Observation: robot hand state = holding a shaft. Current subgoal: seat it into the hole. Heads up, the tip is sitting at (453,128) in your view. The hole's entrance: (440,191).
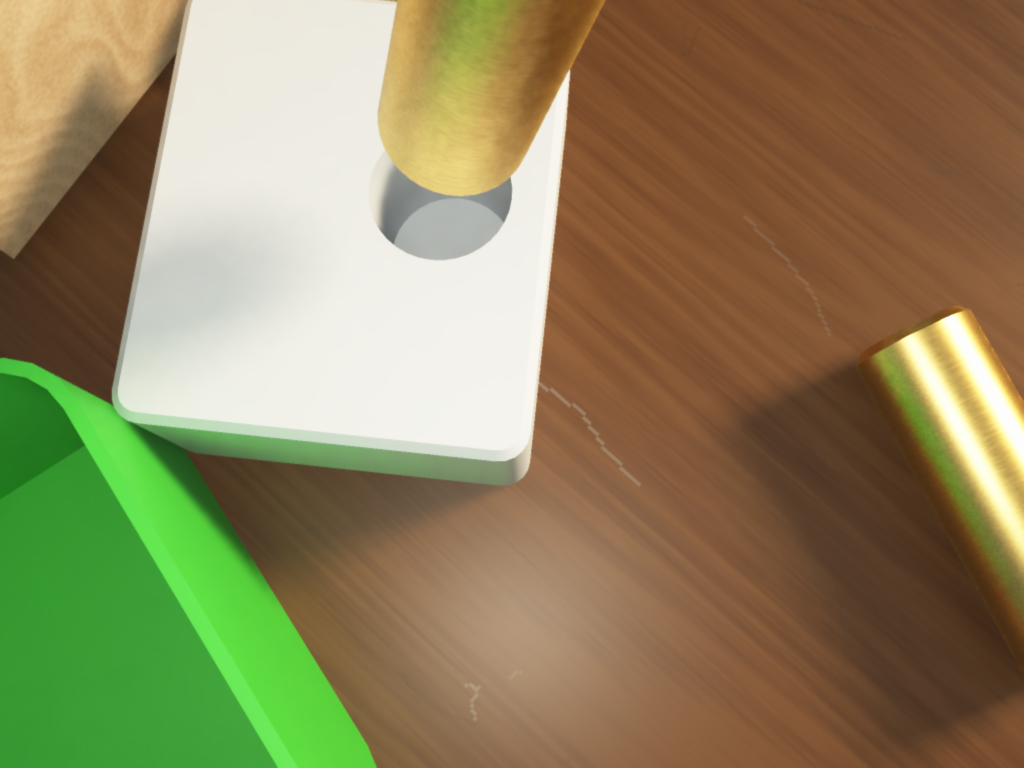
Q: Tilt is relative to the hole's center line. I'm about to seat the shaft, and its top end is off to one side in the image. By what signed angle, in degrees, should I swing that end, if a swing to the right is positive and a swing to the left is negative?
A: -12°
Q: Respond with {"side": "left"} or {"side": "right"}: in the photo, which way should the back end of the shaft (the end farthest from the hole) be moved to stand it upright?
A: {"side": "left"}
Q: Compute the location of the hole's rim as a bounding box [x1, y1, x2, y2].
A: [368, 125, 512, 260]
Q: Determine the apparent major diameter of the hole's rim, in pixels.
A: 144 px
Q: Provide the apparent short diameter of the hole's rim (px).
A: 134 px
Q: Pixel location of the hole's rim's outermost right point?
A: (511,179)
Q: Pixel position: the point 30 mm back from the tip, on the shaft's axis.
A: (484,36)
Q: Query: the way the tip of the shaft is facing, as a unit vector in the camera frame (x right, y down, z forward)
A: [-0.21, 0.21, 0.96]
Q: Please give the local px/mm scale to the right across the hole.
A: 5.2
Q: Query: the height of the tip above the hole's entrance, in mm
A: 27.2 mm
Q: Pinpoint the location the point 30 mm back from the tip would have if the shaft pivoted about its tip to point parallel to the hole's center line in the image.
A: (439,34)
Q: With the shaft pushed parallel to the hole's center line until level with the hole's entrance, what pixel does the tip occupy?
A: (462,190)
